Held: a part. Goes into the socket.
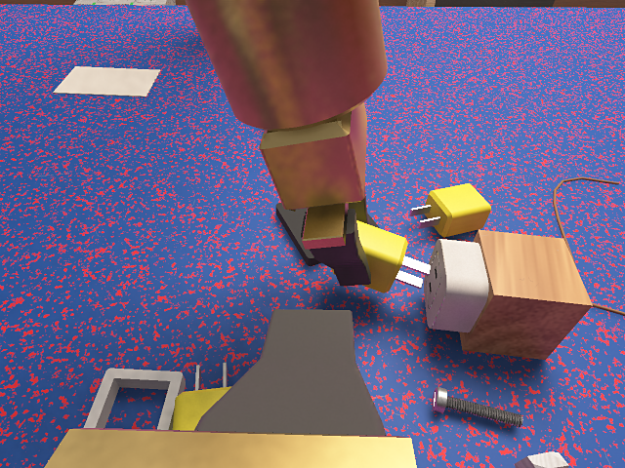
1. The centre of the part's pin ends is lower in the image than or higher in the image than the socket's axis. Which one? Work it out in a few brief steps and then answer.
Leading end at x=426, y=277, socket at x=433, y=280
Gap along the axis ≈ 4.0 mm
Pushed straight in, it lands at x=433, y=278
Its miss has a component of 1.9 px up in the image
Scale that way ≈ 1.83 px/mm
Offset = 1.9 / 1.83 = 1.0 mm
Final answer: higher

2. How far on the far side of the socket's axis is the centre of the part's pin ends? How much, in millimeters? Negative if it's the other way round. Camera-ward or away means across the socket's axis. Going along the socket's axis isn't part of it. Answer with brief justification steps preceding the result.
Leading end at x=426, y=277, socket at x=433, y=280
Gap along the axis ≈ 4.0 mm
Pushed straight in, it lands at x=433, y=278
Its miss has a component of 0.1 px toward the camera
Scale that way ≈ 0.46 px/mm
Offset = 0.1 / 0.46 = 0.2 mm
Final answer: -0.2

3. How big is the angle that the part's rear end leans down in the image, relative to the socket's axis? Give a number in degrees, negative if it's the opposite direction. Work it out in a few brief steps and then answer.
Leading end at x=426, y=277
30 mm back along its center line: x=374, y=258
If it were straight, that would be at x=371, y=271
The difference has a component of 13.6 px up in the image
At about 1.81 px/mm, that's 13.6 / 1.81 = 7.5 mm
Its rear end leans asin(7.5 / 30) = 14° that way, so its leading end points down in the image
Final answer: -14
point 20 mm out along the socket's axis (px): x=396, y=276
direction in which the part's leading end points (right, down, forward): [0.93, 0.35, -0.13]
